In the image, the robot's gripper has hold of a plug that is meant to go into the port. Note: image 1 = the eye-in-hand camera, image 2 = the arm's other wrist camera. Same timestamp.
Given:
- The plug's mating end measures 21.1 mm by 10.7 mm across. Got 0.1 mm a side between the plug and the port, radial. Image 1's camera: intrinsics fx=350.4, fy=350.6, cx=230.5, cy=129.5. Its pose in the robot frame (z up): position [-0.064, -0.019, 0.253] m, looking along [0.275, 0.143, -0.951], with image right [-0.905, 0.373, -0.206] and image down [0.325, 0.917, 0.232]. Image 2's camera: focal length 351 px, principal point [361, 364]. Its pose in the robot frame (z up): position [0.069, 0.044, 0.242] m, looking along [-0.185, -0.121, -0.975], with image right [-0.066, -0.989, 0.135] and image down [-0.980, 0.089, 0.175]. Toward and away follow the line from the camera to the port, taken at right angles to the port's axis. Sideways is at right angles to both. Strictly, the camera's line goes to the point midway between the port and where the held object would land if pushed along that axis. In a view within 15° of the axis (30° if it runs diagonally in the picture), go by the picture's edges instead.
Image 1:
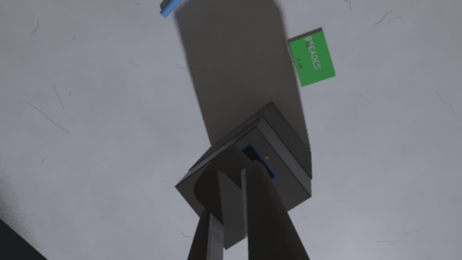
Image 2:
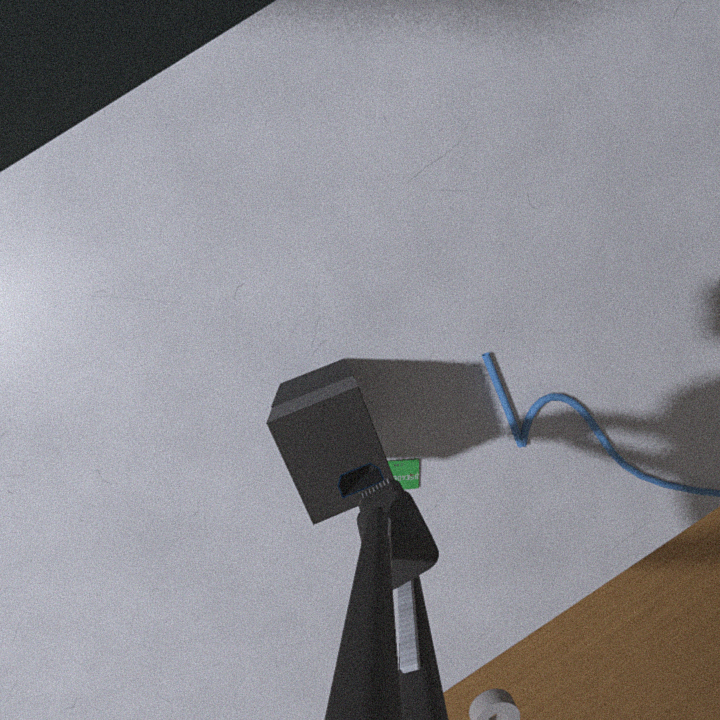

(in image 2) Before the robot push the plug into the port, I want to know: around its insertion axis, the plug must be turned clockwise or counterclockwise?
Clockwise
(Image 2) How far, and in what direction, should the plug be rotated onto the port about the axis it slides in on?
7.9 degrees clockwise
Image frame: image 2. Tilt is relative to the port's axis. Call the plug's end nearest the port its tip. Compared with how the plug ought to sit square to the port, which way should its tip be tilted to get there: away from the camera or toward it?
Away from the camera
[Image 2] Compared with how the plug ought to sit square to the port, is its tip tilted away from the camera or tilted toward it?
Toward it
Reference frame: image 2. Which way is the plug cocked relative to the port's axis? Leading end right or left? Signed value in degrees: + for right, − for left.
-0.4
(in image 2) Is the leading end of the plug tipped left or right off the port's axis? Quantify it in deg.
left, 0.4°
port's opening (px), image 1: [254, 166]
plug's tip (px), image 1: [241, 166]
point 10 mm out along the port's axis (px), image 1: [251, 172]
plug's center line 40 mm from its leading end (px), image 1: [225, 199]
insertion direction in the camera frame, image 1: [0.21, -0.23, 0.95]
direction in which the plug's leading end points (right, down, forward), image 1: [0.18, -0.20, 0.96]
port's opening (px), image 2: [359, 479]
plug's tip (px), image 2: [379, 494]
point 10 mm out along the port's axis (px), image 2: [362, 489]
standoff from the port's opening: 17.7 mm
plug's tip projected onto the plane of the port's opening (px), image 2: [373, 475]
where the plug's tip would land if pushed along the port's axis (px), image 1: [247, 154]
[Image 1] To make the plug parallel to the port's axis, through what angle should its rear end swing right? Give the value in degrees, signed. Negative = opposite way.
-0.9
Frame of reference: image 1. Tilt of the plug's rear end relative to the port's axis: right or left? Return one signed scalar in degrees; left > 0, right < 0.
-0.9
